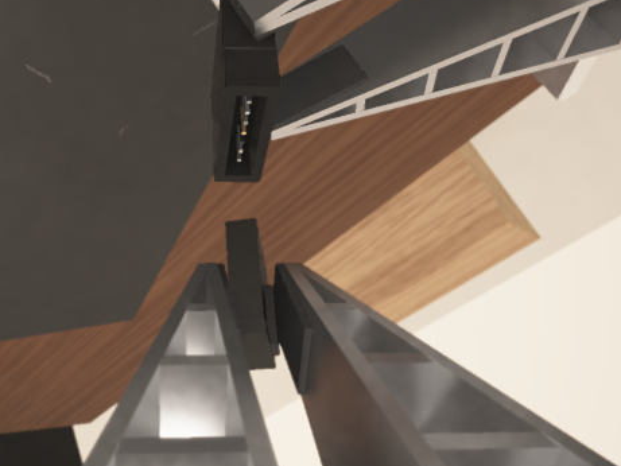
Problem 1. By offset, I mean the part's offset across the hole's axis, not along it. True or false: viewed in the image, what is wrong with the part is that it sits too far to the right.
False

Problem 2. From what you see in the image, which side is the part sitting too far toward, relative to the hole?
The left

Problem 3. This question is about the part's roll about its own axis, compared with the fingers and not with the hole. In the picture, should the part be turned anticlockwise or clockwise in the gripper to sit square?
clockwise

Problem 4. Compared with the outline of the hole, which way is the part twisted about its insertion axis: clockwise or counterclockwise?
It's twisted counterclockwise.

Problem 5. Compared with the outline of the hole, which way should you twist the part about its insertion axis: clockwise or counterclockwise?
Twist it clockwise.

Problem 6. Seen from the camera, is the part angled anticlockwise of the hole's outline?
Yes

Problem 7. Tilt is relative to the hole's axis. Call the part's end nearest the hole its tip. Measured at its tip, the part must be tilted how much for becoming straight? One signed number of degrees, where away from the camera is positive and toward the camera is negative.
+6°

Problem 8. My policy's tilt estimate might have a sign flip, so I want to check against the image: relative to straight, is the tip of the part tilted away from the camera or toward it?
The tip is tilted toward the camera.

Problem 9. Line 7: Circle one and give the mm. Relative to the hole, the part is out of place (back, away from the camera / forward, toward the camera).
Back, away from the camera, 5.7 mm
